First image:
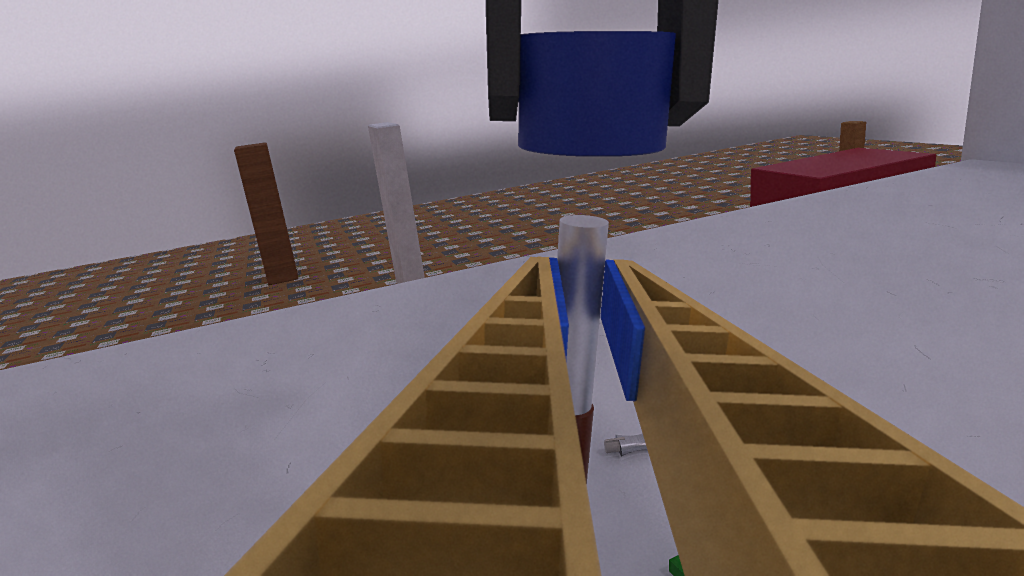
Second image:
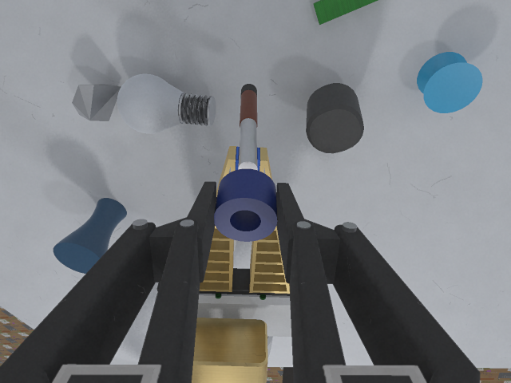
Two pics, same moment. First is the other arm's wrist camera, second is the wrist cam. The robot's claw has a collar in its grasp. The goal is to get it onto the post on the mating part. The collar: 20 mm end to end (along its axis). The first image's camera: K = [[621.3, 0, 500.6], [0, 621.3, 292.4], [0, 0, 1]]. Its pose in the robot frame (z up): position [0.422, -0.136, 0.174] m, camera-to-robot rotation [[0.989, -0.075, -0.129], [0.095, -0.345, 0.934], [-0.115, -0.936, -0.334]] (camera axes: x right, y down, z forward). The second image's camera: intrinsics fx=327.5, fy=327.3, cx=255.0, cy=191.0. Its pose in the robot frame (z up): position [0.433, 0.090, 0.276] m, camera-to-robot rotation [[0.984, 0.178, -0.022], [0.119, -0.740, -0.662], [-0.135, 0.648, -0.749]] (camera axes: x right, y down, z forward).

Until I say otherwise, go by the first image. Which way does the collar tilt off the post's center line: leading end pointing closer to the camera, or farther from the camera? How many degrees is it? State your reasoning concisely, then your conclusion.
If it were straight, the collar would be seen about 82° from end-on
It's seen about 83° from end-on
Its back end leans 83 - 82 = 1° farther from the camera, so its leading end points closer to the camera
Answer: closer, 1 degree
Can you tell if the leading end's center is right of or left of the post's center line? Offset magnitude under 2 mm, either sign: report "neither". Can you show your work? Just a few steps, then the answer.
Leading end at (590, 146), post at (584, 221)
Gap along the axis ≈ 14.9 mm
Pushed straight on, it lands at (584, 222)
Its miss has a component of 0.7 px right
Scale that way ≈ 5.04 px/mm
Offset = 0.7 / 5.04 = 0.1 mm
Answer: neither
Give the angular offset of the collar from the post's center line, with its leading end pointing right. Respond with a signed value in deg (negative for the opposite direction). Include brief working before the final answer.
Leading end at (590, 146)
10 mm back along its center line: (593, 91)
If it were straight, that would be at (595, 91)
The difference has a component of 1.8 px left
At about 5.46 px/mm, that's 1.8 / 5.46 = 0.3 mm
Its back end leans asin(0.3 / 10) = 2° that way, so its leading end points right
Answer: +2
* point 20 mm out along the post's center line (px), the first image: (592, 118)
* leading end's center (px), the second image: (247, 191)
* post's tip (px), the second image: (247, 169)
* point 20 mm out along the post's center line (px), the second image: (247, 196)
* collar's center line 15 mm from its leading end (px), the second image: (245, 213)
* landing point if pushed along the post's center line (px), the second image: (247, 171)
